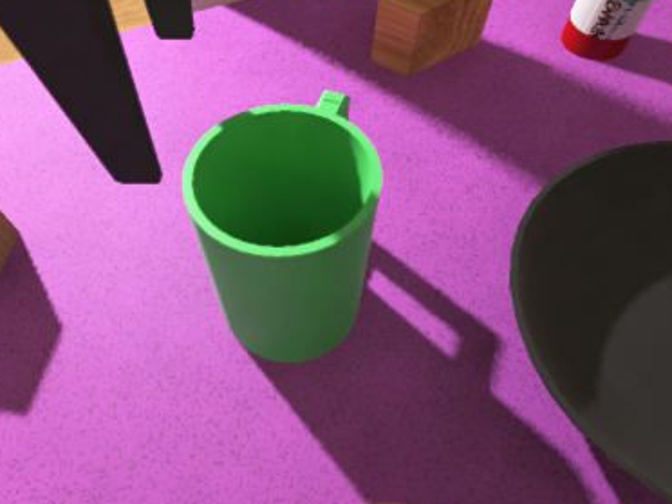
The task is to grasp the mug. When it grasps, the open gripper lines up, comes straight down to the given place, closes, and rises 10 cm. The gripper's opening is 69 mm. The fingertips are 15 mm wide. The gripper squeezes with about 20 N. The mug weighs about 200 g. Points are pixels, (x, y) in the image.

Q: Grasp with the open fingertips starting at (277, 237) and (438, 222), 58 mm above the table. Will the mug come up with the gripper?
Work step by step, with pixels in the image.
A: Way in: clear.
The fingers overlap it by 35 mm from their tips.
Width at the pads: 5 mm
Once gripped, the pads press on it about 10° from head-on.
Weight: about 200 g
Center of mass: (292, 245), 32 mm horizontally from the middle of where it's gripped
The pads can hold that.
Answer: Yes.
